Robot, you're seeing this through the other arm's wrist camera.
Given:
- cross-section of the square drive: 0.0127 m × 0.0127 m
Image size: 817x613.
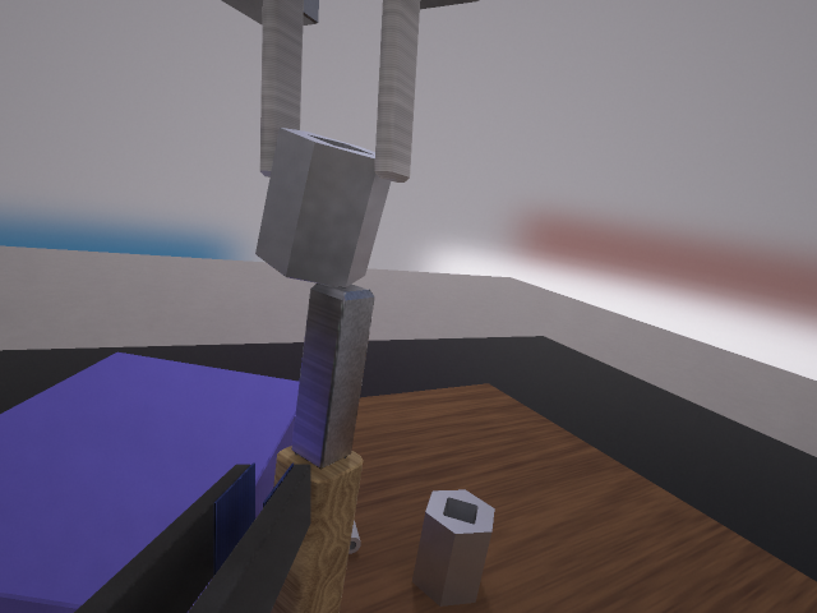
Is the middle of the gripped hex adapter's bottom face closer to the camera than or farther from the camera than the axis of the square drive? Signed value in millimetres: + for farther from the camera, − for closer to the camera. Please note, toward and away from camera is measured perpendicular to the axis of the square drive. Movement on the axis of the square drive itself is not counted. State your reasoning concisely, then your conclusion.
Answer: Bottom at (312, 266), square drive at (343, 286)
Gap along the axis ≈ 2.7 mm
Pushed straight on, it lands at (311, 275)
Its miss has a component of 6.5 px farther from the camera
Scale that way ≈ 0.74 px/mm
Offset = 6.5 / 0.74 = 8.8 mm
So: 8.8
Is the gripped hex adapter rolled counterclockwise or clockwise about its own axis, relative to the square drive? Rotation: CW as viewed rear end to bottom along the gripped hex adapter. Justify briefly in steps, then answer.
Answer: Across its bottom, its midline runs from (269, 265) to (348, 266)
Matched to the square drive, that would run from (273, 268) to (345, 264)
So it's rolled about 7° clockwise
So: clockwise
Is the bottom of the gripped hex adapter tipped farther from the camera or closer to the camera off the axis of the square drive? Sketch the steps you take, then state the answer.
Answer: If it were straight, the gripped hex adapter would be seen about 80° from end-on
It's seen about 72° from end-on
Its rear end leans 80 - 72 = 8° closer to the camera, so its bottom points farther from the camera
So: farther
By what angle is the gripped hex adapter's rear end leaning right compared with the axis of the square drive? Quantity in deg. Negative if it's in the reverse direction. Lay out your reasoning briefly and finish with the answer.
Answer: Bottom at (312, 266)
30 mm back along its center line: (337, 158)
If it were straight, that would be at (325, 154)
The difference has a component of 12.7 px right
At about 3.91 px/mm, that's 12.7 / 3.91 = 3.2 mm
Its rear end leans asin(3.2 / 30) = 6° that way, so its bottom points left
So: 6
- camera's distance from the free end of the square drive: 13.3 cm
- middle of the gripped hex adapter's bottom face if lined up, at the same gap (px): (345, 276)
